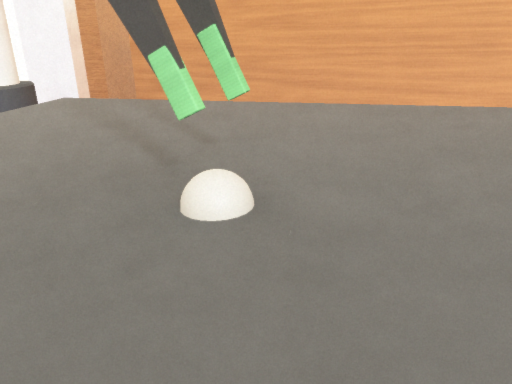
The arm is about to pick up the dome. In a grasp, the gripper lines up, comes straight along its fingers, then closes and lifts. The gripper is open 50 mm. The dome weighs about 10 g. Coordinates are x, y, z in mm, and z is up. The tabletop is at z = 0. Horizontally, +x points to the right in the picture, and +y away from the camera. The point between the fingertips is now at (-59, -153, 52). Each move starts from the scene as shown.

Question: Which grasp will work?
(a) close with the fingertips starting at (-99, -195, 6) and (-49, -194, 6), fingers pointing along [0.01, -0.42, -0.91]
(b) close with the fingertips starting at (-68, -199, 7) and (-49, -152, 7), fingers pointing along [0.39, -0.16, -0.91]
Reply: (b)

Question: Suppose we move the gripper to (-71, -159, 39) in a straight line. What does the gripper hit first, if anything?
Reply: Nothing
